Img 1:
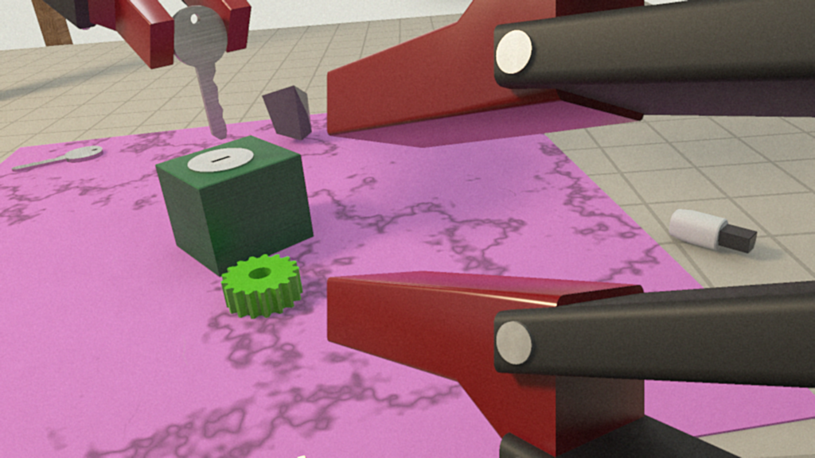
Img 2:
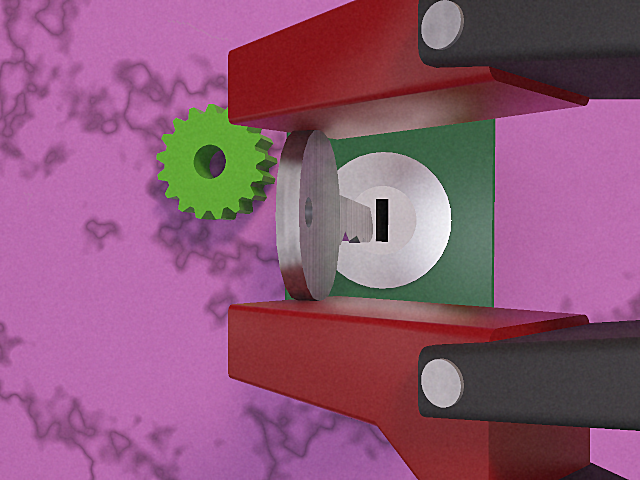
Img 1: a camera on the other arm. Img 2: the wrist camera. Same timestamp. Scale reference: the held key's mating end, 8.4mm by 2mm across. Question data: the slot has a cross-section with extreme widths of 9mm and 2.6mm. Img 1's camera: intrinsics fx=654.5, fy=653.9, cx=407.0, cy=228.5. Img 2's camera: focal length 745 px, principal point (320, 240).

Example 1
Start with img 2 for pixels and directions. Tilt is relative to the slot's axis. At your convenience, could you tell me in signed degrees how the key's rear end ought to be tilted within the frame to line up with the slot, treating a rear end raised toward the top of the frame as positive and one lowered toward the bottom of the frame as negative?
-2°

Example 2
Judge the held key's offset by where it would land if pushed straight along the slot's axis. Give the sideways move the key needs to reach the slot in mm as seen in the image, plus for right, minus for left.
+1.5 mm

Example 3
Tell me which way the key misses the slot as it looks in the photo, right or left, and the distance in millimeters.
Left, 1.5 millimeters

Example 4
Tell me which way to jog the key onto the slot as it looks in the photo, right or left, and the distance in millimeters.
Right, 1.5 millimeters

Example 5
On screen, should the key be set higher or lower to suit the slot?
higher
